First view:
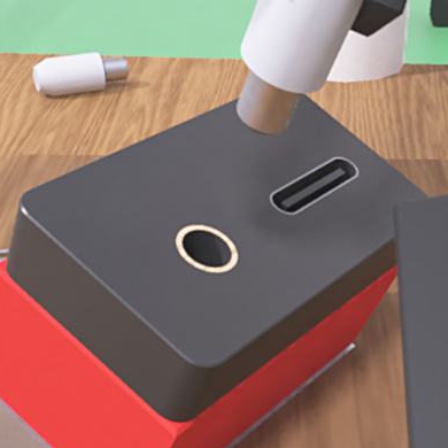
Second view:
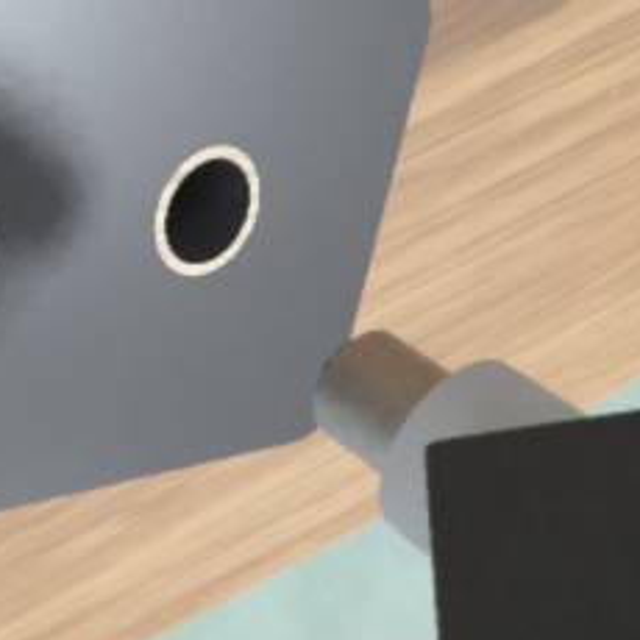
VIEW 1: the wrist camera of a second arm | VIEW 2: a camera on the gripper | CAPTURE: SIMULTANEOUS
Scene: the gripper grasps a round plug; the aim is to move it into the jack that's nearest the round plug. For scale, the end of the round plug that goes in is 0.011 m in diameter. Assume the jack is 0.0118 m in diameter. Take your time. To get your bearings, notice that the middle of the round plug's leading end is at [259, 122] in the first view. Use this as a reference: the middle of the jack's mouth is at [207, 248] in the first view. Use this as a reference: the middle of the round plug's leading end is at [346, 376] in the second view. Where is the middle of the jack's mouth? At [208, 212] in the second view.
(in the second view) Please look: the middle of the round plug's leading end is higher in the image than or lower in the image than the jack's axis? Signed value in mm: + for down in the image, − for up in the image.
5.7
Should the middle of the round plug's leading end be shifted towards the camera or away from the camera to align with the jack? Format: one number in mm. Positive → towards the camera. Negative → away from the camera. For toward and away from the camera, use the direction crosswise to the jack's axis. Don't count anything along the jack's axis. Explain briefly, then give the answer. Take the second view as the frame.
The second view: tip at [346, 376], jack at [208, 212]
The first view: tip at [259, 122], jack at [207, 248]
Let g be the gap along the axis, d the offset away from the second view's camera, and s the offset downward in the second view
s ≈ 5.7 mm
In the second view it looks 18.7 mm out along the axis: 0.71 g + 0.71 d - 0.02 s = 18.7
In the first view it looks 27.5 mm out along the axis: 0.76 g - 0.38 d + 0.52 s = 27.5
Solving: g = 30.4 mm, d = -3.9 mm
Answer: -3.9
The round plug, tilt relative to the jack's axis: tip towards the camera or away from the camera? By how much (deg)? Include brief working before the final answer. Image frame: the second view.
Tip at [346, 376]
10 mm back along its center line: [420, 427]
If it were straight, that would be at [419, 426]
The difference has a component of 0.6 px away from the camera
At about 6.02 px/mm, that's 0.6 / 6.02 = 0.1 mm
Its rear end leans asin(0.1 / 10) = 1° that way, so its tip points towards the camera
Answer: 1 degree towards
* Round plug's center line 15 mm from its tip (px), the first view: [285, 59]
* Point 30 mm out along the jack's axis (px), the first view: [253, 141]
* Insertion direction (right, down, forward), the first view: [-0.36, 0.57, 0.74]
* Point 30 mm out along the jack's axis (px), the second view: [397, 335]
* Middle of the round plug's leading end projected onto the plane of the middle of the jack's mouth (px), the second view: [159, 246]
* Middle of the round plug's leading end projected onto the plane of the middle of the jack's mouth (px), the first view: [213, 229]
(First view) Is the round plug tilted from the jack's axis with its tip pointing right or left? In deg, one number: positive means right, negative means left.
1
